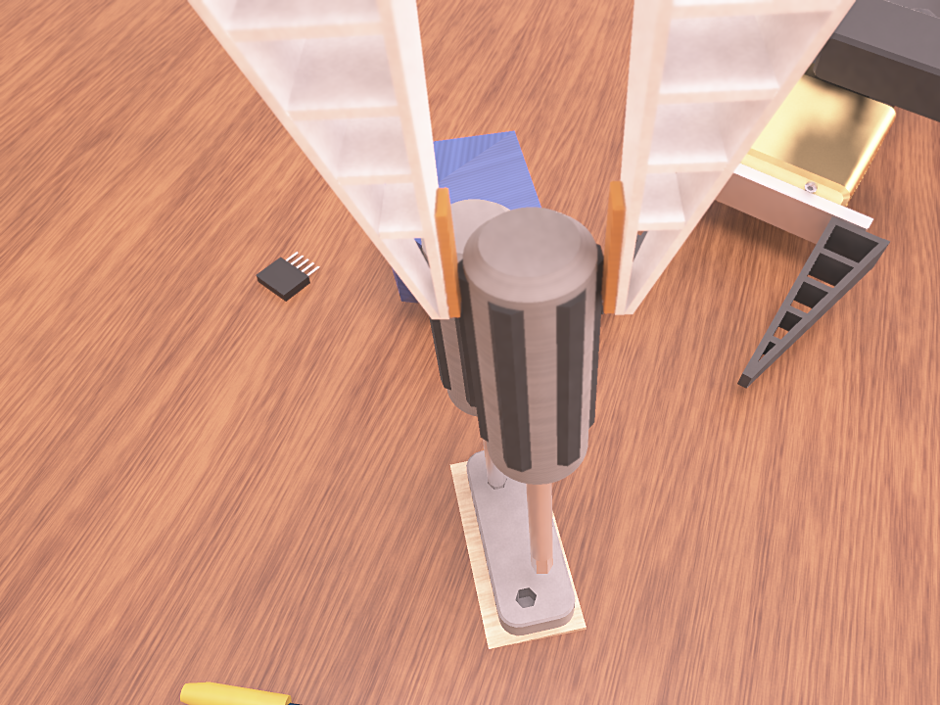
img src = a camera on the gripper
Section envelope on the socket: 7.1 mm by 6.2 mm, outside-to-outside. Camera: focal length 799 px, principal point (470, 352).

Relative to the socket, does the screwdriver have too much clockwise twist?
Yes.

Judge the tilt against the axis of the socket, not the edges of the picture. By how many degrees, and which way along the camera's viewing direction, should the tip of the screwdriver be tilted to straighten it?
3° away from the camera

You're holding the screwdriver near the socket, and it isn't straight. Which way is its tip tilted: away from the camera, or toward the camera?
toward

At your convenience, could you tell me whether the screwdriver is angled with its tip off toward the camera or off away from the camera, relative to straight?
Toward

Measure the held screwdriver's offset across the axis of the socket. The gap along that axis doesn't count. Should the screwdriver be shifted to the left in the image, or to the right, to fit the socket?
It should be shifted to the left.

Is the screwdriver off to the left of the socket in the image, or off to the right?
It's off to the right.

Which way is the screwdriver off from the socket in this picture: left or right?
right

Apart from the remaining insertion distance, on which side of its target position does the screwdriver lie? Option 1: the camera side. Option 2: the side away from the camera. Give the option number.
2

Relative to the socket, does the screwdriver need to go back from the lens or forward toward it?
Forward toward the lens, 2 mm.

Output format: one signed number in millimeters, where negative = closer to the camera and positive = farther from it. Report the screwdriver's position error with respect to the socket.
2
